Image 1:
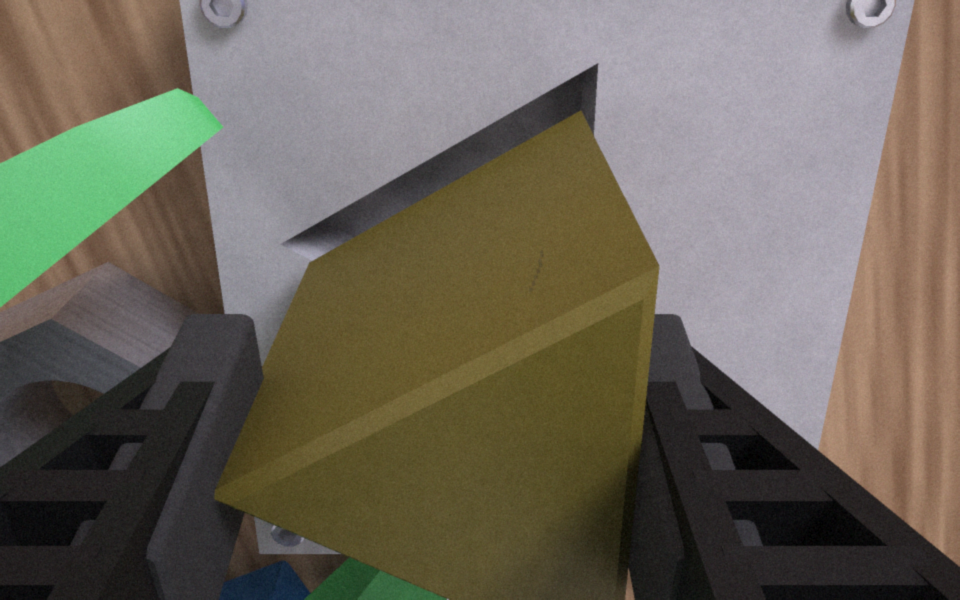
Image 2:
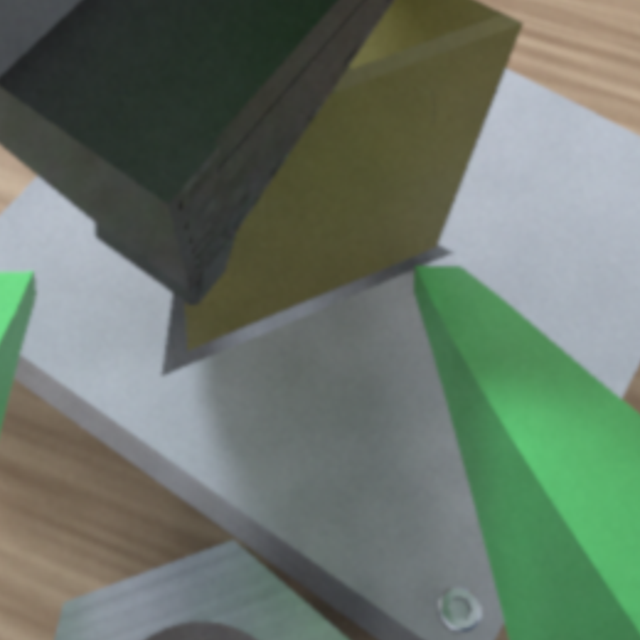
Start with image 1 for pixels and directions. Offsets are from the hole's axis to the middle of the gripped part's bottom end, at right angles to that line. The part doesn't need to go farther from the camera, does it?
No, it doesn't.
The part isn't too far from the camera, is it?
Yes, it is.
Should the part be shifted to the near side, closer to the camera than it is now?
Yes
